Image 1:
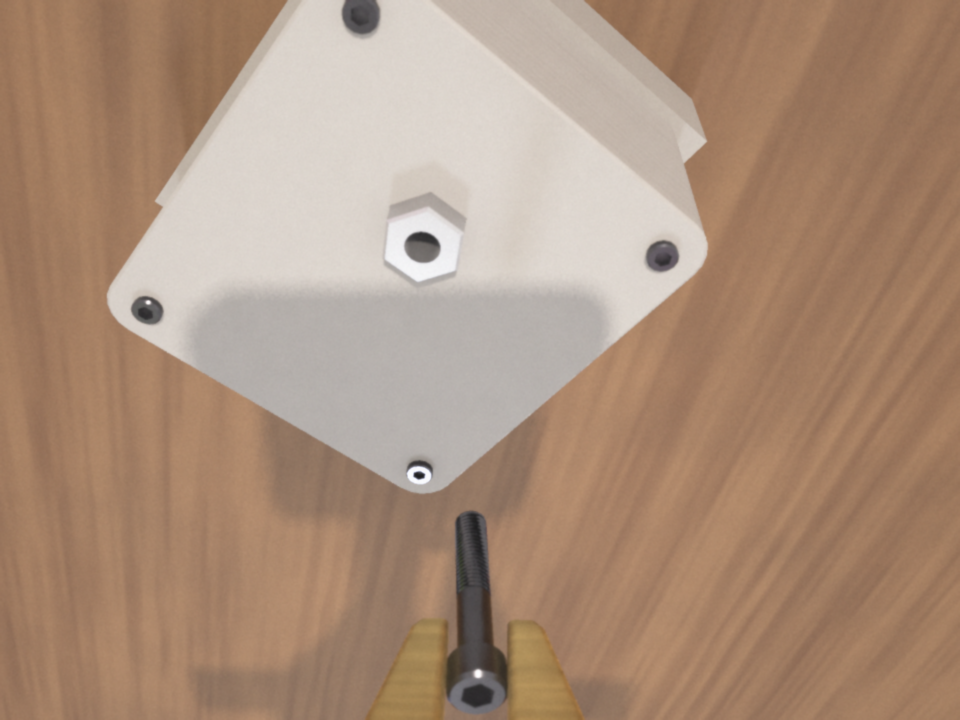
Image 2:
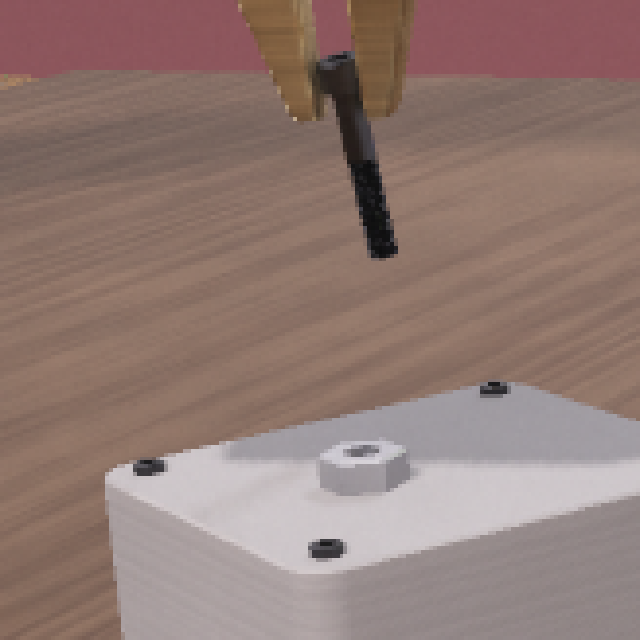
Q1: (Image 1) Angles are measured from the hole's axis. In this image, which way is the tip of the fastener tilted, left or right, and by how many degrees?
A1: Left, 4 degrees
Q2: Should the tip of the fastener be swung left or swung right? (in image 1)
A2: It should be swung right.
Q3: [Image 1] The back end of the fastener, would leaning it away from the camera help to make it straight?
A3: Yes
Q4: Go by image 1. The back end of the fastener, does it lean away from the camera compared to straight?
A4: No
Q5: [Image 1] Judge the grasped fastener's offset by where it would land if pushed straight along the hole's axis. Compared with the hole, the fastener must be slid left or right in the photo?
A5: Left
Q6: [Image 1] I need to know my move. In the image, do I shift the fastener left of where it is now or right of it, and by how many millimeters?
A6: Left of it, 10 mm
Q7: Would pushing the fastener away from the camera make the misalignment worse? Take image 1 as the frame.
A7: Yes
